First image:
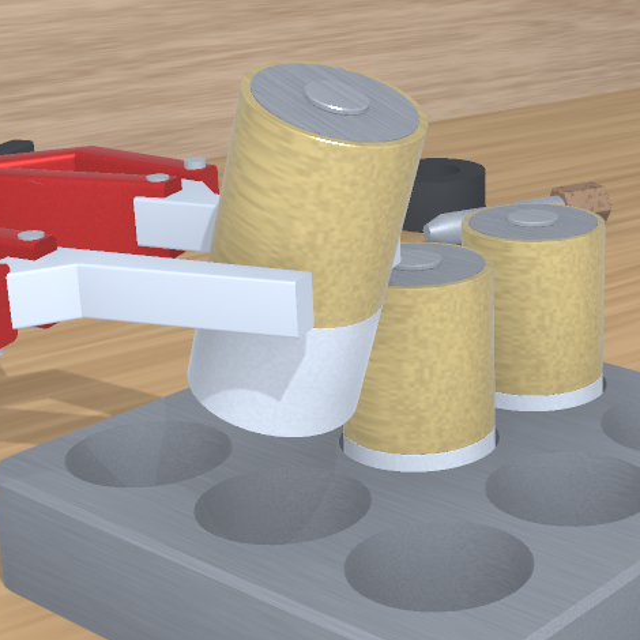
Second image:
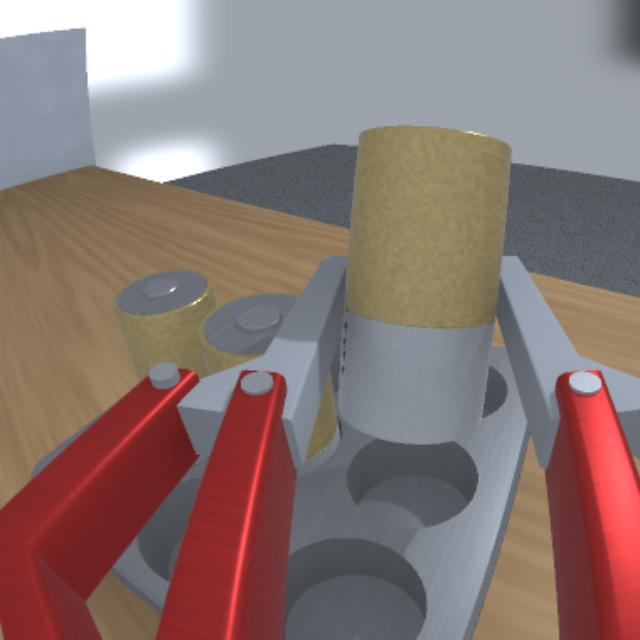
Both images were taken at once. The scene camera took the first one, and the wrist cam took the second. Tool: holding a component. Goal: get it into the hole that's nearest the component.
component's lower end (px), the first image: [273, 386]
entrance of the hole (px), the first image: [283, 503]
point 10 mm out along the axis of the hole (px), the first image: [280, 457]
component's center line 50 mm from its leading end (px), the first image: [323, 157]
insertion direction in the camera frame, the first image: [0.00, 0.94, 0.35]
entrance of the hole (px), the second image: [412, 475]
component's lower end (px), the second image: [409, 411]
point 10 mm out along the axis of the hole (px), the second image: [411, 451]
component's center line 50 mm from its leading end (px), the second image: [430, 192]
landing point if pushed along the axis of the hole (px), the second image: [411, 477]
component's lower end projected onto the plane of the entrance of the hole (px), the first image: [280, 502]
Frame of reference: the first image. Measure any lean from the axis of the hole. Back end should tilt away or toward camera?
away
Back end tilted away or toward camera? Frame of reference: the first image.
toward
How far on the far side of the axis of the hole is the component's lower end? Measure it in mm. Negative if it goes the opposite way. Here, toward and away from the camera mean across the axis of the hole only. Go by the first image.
1
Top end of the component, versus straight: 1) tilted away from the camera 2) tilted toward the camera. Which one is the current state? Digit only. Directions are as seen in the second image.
1
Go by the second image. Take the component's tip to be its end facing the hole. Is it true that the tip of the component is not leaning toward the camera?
No
